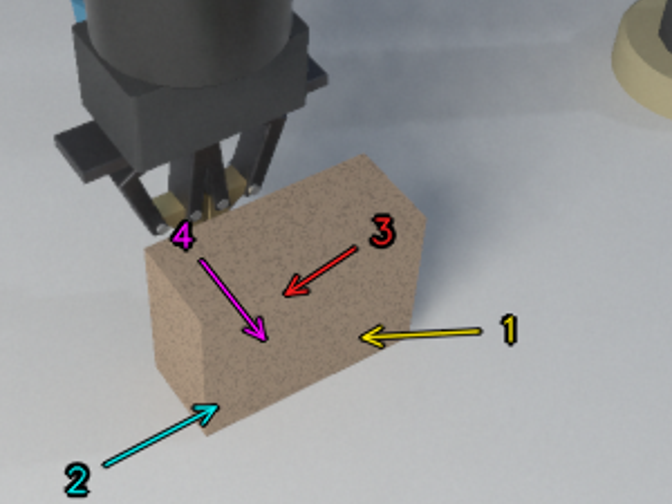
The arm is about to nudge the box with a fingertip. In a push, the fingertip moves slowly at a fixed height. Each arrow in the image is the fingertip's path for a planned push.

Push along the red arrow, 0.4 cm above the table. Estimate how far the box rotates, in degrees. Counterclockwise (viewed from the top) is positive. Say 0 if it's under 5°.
0
